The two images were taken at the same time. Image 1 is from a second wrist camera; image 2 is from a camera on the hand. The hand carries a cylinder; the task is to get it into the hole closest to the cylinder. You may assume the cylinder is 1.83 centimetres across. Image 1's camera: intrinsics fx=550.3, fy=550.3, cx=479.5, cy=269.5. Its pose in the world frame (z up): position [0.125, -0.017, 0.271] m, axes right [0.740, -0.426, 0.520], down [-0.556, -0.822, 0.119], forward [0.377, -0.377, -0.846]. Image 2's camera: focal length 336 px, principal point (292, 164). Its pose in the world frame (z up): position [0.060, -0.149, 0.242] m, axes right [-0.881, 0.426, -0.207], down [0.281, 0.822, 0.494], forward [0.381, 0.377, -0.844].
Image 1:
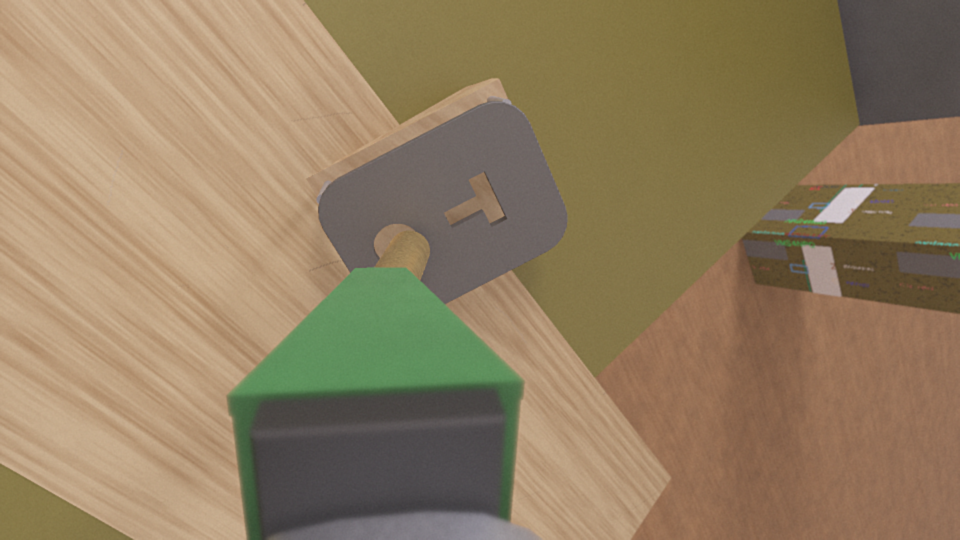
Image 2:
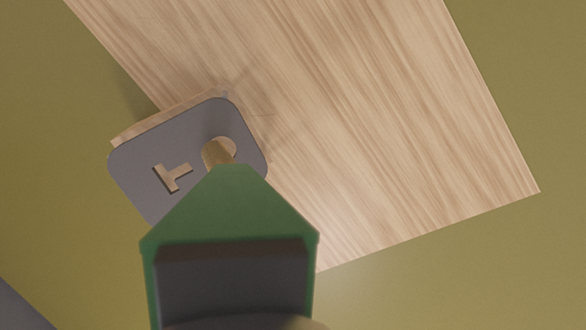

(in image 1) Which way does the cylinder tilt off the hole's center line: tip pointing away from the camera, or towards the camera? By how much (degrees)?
Away, 2°
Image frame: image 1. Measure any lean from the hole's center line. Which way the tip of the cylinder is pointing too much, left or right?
It points too much to the right.
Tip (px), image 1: (409, 250)
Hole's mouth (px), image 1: (397, 246)
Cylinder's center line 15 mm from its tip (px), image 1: (404, 260)
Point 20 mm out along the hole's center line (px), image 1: (399, 260)
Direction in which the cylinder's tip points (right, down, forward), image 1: [0.03, -0.33, 0.94]
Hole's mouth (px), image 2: (221, 150)
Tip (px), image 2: (214, 152)
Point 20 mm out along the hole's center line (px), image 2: (221, 159)
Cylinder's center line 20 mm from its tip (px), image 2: (218, 161)
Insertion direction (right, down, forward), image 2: [-0.17, -0.34, 0.93]
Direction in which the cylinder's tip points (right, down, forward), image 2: [-0.36, -0.33, 0.87]
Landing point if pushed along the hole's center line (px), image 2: (214, 150)
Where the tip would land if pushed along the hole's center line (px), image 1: (409, 246)
